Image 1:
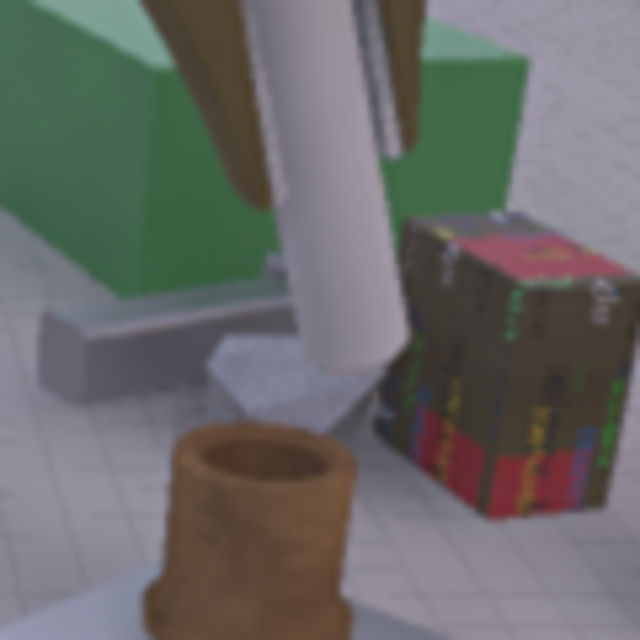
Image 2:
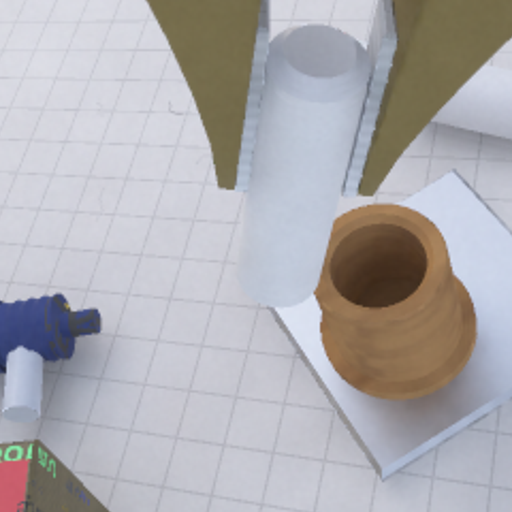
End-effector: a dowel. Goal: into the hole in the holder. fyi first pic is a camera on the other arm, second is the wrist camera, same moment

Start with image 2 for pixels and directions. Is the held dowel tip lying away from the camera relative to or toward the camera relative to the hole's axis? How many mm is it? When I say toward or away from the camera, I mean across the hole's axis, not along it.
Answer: toward, 2 mm
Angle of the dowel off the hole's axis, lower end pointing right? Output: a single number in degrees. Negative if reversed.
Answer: -19
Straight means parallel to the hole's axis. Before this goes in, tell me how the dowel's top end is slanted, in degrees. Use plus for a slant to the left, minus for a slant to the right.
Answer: -19°
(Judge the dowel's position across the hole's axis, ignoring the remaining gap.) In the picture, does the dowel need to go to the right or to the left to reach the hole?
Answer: It needs to go to the right.
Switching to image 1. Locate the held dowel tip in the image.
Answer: [358, 358]
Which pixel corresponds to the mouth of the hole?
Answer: [265, 453]
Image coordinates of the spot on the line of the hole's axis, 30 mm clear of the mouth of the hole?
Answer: [295, 187]
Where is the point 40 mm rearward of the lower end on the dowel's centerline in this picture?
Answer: [294, 20]
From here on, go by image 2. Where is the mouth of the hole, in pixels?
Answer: [376, 261]
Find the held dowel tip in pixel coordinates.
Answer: [275, 278]
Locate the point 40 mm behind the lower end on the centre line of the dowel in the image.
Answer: [311, 95]
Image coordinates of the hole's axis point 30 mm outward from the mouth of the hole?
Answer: [338, 141]
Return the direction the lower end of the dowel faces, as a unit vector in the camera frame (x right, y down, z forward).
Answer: [-0.03, 0.63, 0.78]
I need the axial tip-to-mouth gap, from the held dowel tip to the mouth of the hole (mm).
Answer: 8 mm
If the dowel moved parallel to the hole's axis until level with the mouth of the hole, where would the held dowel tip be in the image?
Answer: [289, 306]
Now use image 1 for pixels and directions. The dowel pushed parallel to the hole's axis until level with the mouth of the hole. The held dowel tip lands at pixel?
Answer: [349, 426]
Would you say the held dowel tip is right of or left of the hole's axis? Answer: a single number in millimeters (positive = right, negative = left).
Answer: 9
